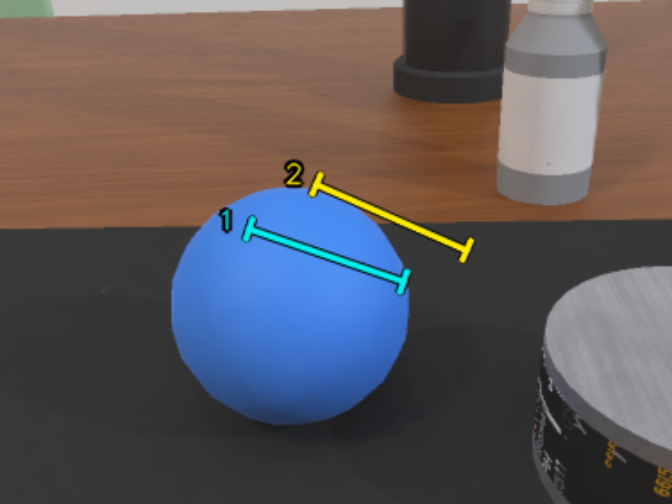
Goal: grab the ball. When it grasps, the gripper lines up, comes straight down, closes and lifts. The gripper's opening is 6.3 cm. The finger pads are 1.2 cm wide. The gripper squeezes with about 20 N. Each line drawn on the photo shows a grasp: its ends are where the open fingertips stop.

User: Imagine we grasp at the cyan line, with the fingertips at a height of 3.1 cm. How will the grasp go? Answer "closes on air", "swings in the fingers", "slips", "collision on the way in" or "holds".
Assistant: collision on the way in
